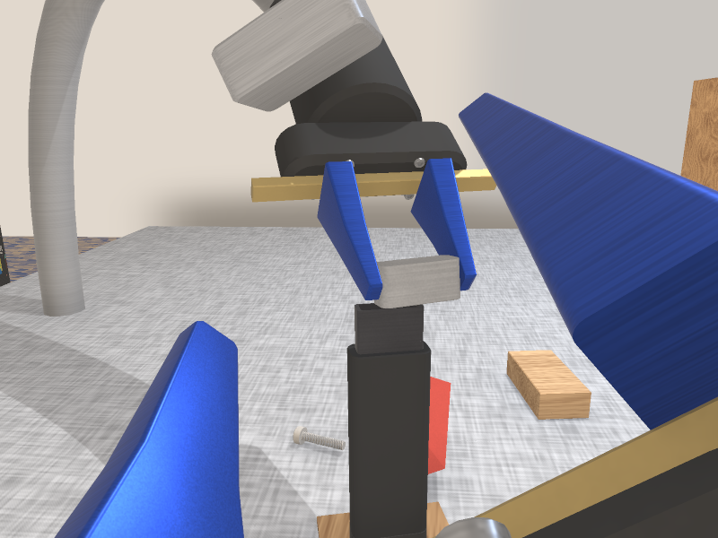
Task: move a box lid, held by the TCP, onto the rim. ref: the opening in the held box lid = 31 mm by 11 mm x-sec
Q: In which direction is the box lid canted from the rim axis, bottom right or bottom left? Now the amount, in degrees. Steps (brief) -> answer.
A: Bottom at (417, 300)
10 mm back along its center line: (416, 276)
If it were straight, that would be at (417, 277)
The difference has a component of 1.5 px left
At about 2.47 px/mm, that's 1.5 / 2.47 = 0.6 mm
Its back end leans asin(0.6 / 10) = 3° that way, so its bottom points right
Answer: right, 3 degrees
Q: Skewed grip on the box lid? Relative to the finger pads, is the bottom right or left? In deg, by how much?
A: right, 1 degree
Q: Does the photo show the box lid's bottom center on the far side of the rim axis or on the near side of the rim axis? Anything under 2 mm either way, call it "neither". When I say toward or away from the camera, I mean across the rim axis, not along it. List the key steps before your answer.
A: Bottom at (417, 300), rim at (389, 305)
Gap along the axis ≈ 6.6 mm
Pushed straight on, it lands at (417, 316)
Its miss has a component of 9.9 px to the near side
Scale that way ≈ 0.78 px/mm
Offset = 9.9 / 0.78 = 12.7 mm
Answer: near side
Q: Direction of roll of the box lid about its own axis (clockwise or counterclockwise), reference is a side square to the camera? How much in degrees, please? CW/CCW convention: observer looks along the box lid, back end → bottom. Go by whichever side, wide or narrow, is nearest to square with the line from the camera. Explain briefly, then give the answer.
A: Across its bottom, its midline runs from (377, 306) to (455, 295)
Square to the camera, that would run from (375, 302) to (460, 299)
So it's rolled about 22° counterclockwise
Answer: counterclockwise, 22 degrees
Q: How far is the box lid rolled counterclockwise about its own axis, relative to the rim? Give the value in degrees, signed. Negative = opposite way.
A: 8
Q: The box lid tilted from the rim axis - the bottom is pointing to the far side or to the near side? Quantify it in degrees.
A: near side, 6 degrees
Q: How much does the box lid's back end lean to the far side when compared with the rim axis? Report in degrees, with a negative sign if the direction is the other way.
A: 6
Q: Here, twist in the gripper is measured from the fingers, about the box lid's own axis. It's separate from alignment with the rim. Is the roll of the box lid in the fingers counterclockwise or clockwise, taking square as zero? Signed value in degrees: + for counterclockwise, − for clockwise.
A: 0
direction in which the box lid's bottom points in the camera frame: [0.06, 0.99, 0.16]
